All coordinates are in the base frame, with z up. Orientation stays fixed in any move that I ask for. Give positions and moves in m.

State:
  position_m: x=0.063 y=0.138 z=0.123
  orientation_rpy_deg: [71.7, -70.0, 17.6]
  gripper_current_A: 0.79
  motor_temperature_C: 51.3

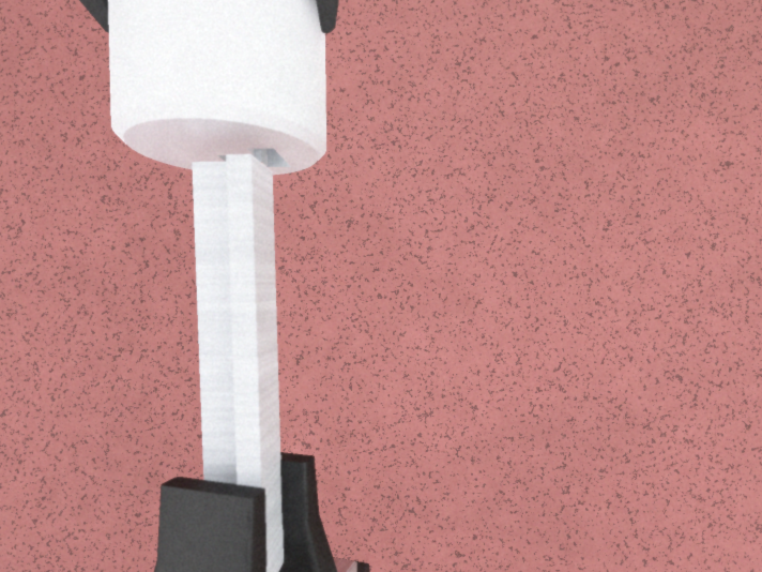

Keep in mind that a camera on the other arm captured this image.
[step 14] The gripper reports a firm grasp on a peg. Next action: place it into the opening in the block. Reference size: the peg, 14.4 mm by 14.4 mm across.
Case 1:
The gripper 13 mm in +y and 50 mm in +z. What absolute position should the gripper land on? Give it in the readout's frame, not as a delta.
x=0.063 y=0.151 z=0.173
